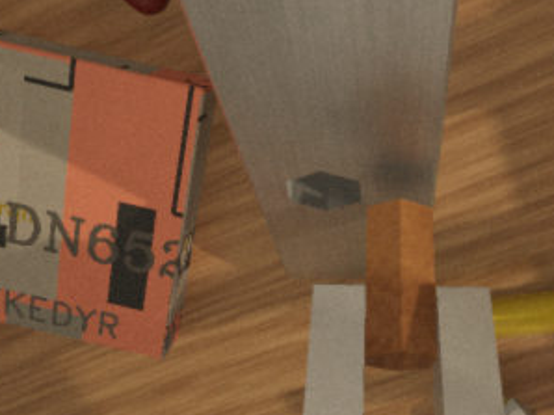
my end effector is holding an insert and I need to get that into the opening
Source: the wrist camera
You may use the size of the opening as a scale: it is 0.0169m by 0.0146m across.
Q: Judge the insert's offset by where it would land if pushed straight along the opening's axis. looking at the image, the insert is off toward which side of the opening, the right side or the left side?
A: the right side
